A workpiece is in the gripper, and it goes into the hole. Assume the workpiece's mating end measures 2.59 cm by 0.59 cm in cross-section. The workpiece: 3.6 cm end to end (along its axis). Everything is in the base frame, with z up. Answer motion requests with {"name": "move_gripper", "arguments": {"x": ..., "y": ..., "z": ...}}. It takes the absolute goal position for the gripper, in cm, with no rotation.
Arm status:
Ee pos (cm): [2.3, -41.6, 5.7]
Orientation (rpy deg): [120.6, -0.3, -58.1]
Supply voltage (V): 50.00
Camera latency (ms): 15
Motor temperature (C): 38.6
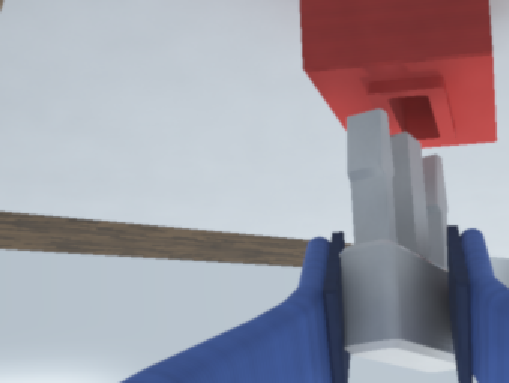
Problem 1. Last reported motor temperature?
38.6 C

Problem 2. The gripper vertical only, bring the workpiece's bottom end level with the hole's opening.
{"name": "move_gripper", "arguments": {"x": 2.3, "y": -41.6, "z": 5.0}}

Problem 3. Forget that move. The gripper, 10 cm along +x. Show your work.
Now at [2.3, -41.6, 5.7]
Move by [10.0, 0.0, 0.0]
x: 2.3 + 10.0 = 12.3
y: -41.6 + 0.0 = -41.6
z: 5.7 + 0.0 = 5.7
Answer: {"name": "move_gripper", "arguments": {"x": 12.3, "y": -41.6, "z": 5.7}}
